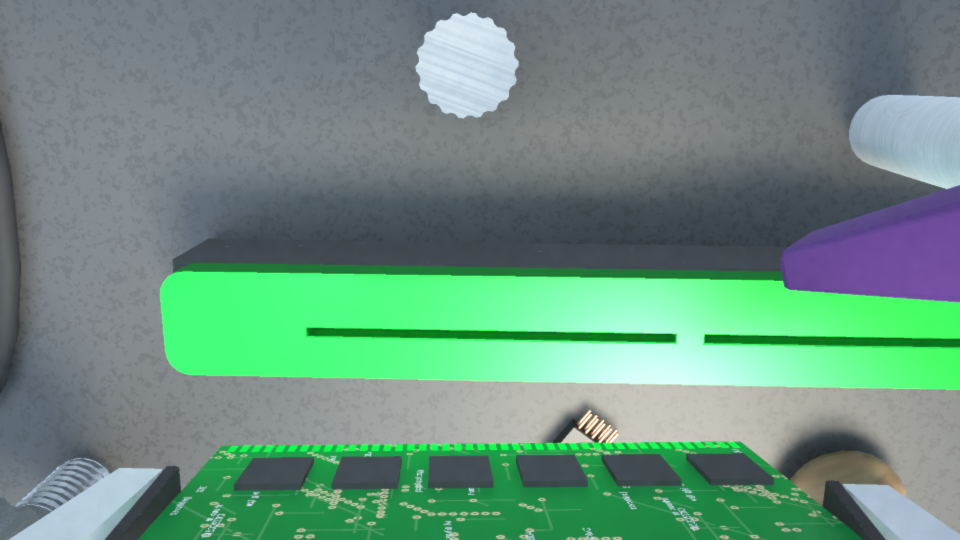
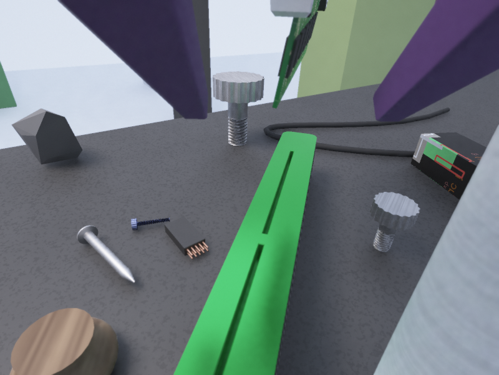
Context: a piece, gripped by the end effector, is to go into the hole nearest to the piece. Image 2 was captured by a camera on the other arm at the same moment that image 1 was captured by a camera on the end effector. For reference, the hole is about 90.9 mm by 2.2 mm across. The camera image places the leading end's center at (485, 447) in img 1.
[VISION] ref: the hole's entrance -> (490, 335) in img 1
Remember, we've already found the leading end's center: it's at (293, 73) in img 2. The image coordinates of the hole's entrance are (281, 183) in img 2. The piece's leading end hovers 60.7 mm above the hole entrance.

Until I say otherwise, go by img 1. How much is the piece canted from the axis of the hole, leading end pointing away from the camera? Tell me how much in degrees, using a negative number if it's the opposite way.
10

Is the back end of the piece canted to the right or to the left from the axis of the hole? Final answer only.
right

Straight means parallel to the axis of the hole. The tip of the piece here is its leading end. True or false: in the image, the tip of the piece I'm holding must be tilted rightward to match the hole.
True

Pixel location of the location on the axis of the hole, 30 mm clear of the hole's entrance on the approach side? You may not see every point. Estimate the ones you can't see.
(487, 381)

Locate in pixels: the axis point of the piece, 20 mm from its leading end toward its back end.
(492, 487)

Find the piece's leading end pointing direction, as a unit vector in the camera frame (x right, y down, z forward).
[-0.05, -0.08, 1.00]

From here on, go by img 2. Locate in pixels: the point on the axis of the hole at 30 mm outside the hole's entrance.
(286, 134)

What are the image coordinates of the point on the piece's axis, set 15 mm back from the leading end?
(302, 39)

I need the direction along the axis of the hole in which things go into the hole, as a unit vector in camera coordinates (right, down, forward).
[-0.03, 0.85, 0.52]

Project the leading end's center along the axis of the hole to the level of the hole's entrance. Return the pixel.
(281, 183)

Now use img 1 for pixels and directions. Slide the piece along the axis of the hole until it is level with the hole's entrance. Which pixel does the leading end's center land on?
(491, 335)

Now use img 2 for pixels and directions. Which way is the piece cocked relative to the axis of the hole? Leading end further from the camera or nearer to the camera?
further

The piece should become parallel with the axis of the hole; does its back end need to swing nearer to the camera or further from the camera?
further
